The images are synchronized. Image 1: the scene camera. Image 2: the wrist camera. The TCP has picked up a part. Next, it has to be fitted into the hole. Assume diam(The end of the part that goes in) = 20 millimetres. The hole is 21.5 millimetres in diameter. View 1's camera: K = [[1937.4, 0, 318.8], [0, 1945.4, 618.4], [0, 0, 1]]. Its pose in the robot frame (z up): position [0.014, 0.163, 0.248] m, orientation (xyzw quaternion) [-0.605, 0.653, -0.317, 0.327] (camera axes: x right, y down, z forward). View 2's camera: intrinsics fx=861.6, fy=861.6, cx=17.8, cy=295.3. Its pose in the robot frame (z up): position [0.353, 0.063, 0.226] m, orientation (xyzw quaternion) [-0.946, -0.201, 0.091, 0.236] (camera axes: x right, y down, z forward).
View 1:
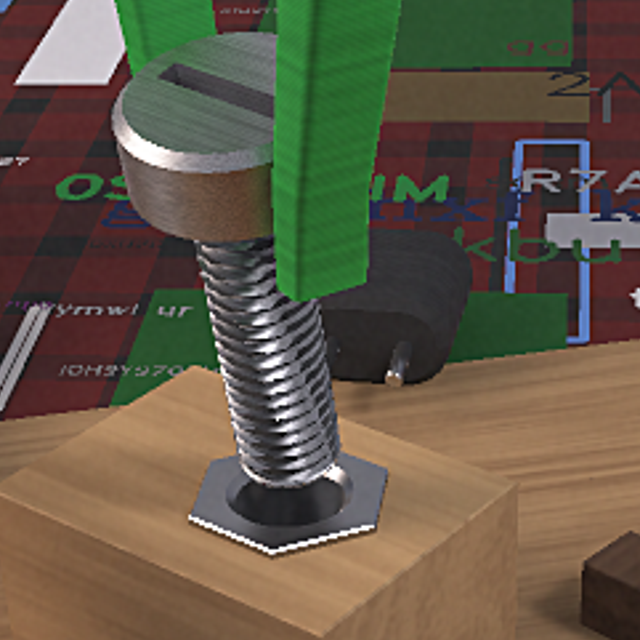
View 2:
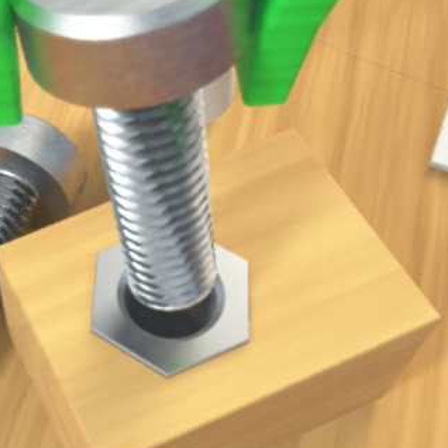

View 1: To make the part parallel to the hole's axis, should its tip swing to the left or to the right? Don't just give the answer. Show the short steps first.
Tip at (290, 454)
50 mm back along its center line: (253, 241)
If it were straight, that would be at (275, 208)
The difference has a component of 24.1 px to the left
At about 5.77 px/mm, that's 24.1 / 5.77 = 4.2 mm
Its upper end leans asin(4.2 / 50) = 5° that way, so its tip points to the right
So: Left
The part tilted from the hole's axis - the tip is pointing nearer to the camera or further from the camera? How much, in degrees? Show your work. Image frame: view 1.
If it were straight, the part would be seen about 59° from end-on
It's seen about 47° from end-on
Its upper end leans 59 - 47 = 12° nearer to the camera, so its tip points further from the camera
So: 12° further
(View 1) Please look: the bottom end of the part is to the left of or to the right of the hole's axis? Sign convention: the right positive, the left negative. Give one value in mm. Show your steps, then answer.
Tip at (290, 454), hole at (289, 491)
Gap along the axis ≈ 8.4 mm
Pushed straight in, it lands at (292, 492)
Its miss has a component of 3.0 px to the right
Scale that way ≈ 5.18 px/mm
Offset = 3.0 / 5.18 = 0.6 mm
So: +0.6
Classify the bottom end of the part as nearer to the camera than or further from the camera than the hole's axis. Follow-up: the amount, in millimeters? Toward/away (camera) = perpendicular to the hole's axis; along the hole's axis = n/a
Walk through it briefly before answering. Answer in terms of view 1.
View 1: tip at (290, 454), hole at (289, 491)
View 2: tip at (172, 277), hole at (170, 293)
Let g be the gap along the axis, d the offset away from view 1's camera, and s the offset to the right in view 1
s ≈ 0.6 mm
In view 1 it looks 7.0 mm out along the axis: 0.85 g + 0.53 d = 7.0
In view 2 it looks -0.3 mm across the axis (right is positive): 0.97 d - 0.23 s = -0.3
Solving: g = 8.3 mm, d = -0.2 mm
So: 0.2 mm nearer
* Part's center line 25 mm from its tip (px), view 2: (160, 199)
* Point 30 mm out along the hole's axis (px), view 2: (182, 221)
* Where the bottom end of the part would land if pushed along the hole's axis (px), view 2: (169, 295)
